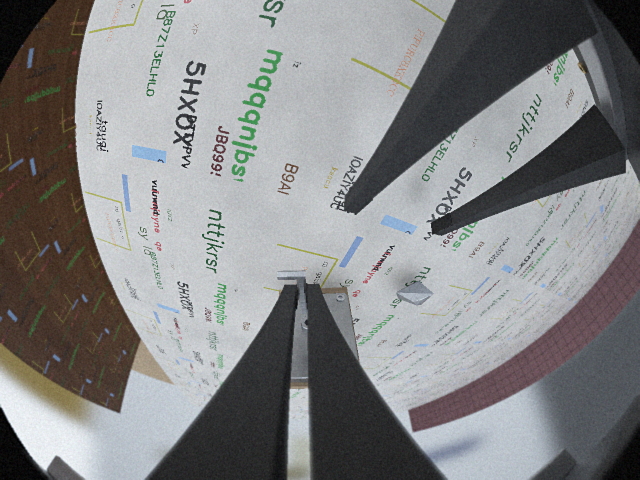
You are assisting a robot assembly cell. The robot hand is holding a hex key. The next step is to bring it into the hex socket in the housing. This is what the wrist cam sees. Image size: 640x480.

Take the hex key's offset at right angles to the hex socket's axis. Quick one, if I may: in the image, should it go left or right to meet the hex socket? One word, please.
right
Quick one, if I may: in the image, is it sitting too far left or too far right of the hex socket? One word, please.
left
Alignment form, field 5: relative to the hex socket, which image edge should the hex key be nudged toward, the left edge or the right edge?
Right edge
